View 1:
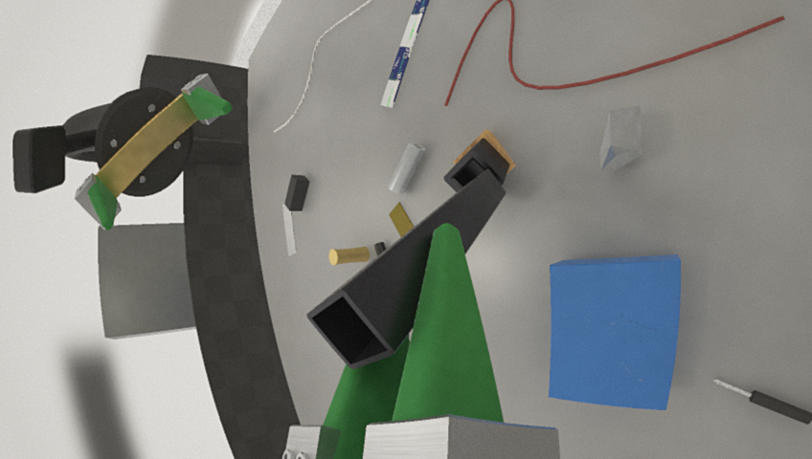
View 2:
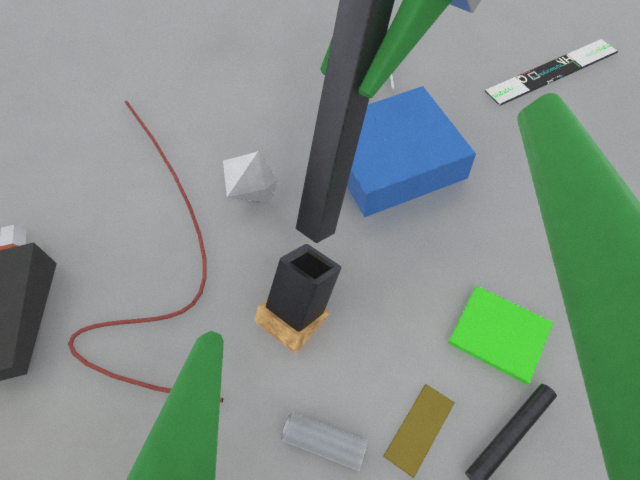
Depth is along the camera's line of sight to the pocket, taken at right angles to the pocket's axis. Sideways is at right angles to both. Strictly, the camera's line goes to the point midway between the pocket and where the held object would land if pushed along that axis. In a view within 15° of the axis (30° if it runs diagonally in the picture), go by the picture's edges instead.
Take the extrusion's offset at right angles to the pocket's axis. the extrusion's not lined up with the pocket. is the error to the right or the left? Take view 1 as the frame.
to the right

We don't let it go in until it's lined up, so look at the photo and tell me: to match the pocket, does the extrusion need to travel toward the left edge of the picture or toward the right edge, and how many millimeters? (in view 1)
Toward the left edge, 7.9 mm

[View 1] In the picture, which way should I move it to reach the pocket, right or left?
left

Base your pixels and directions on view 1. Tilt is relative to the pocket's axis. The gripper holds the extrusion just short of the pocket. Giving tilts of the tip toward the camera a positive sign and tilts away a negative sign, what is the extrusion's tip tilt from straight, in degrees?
-4.2°

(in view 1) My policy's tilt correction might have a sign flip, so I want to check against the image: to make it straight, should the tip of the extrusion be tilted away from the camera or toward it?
The tip should be tilted toward the camera.

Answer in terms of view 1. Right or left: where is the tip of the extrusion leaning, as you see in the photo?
right

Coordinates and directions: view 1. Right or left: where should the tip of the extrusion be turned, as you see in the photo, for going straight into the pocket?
left

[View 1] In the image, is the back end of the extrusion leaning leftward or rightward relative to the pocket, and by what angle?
Leftward, 5.6°

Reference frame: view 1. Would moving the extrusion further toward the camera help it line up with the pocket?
No

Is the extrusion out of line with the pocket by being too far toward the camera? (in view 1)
Yes

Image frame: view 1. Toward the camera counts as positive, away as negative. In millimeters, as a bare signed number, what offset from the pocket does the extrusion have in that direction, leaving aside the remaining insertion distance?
4.7

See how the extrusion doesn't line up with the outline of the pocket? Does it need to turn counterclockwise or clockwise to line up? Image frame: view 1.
counterclockwise
